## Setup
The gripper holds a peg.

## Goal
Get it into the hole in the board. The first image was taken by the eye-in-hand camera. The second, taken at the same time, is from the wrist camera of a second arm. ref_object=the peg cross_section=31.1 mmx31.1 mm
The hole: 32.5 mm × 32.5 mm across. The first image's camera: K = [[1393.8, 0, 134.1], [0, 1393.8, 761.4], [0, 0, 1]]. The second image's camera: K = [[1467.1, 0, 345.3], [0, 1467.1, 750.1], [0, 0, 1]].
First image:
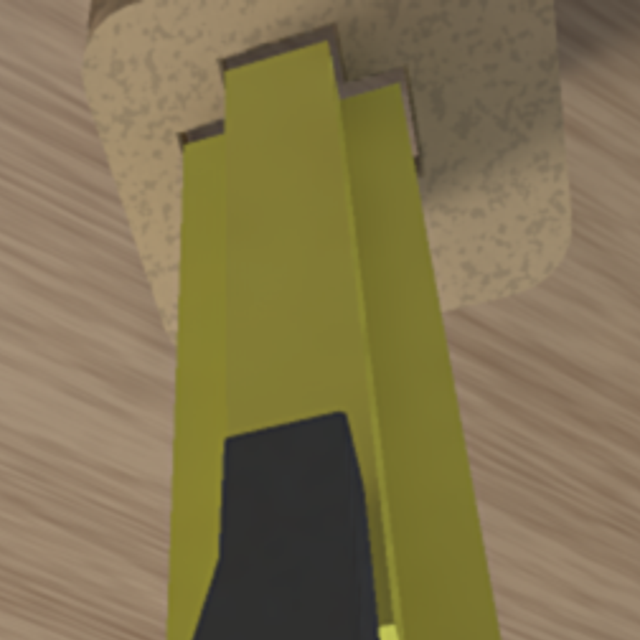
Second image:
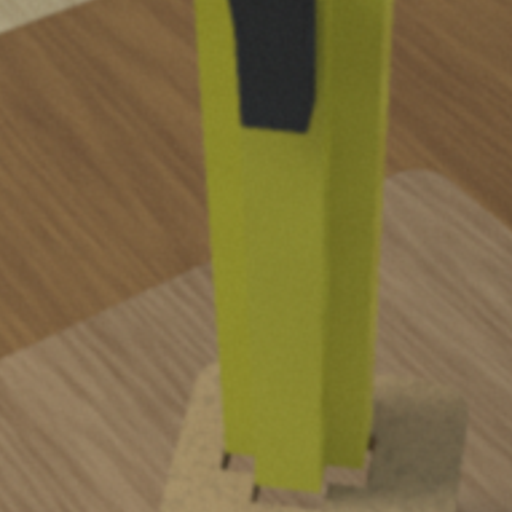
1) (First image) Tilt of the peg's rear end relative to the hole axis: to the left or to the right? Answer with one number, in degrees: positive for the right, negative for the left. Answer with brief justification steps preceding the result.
Leading end at [300, 162]
50 mm back along its center line: [315, 362]
If it were straight, that would be at [315, 363]
The difference has a component of 0.1 px to the left
At about 8.3 px/mm, that's 0.1 / 8.3 = 0.0 mm
Its rear end leans asin(0.0 / 50) = 0° that way
Answer: 0
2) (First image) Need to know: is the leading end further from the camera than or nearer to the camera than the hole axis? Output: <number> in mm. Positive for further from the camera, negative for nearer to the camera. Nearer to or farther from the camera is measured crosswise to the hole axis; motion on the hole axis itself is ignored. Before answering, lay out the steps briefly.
The first image: leading end at [300, 162], hole at [301, 154]
The second image: leading end at [299, 437], hole at [299, 450]
Let g be the gap along the axis, d the offset away from the first image's camera, and s the offset to the right in the first image
s ≈ -0.3 mm
In the first image it looks 1.0 mm out along the axis: 0.45 g + 0.89 d = 1.0
In the second image it looks 2.8 mm out along the axis: 0.69 g - 0.69 d - 0.22 s = 2.8
Solving: g = 3.4 mm, d = -0.6 mm
Answer: -0.6
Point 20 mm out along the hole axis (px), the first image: [307, 224]
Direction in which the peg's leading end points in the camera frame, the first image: [0.04, -0.76, 0.64]
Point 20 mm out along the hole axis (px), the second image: [299, 385]
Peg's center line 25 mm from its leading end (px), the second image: [298, 353]
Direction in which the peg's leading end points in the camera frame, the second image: [-0.02, 0.53, 0.85]
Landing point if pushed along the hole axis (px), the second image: [299, 448]
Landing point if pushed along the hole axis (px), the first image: [299, 150]
